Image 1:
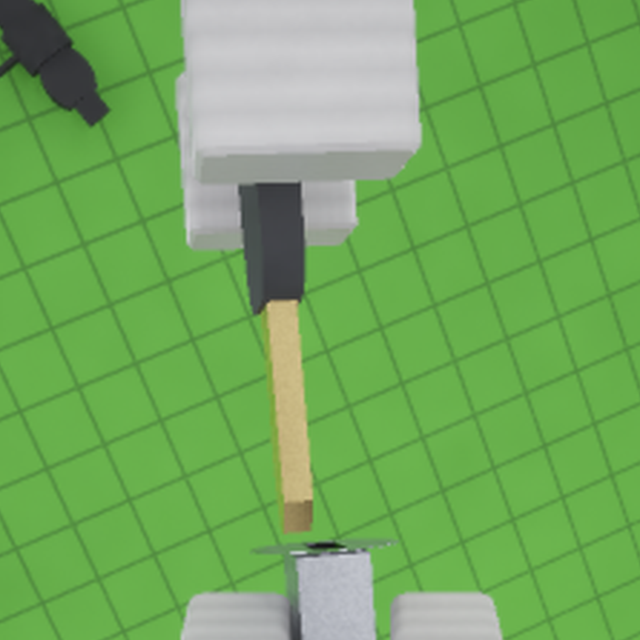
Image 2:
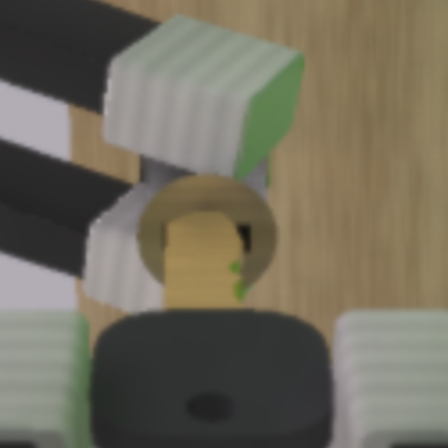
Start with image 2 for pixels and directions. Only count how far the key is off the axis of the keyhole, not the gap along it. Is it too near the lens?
Yes

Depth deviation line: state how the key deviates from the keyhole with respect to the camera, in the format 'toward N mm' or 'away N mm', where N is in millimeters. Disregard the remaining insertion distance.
toward 2.5 mm
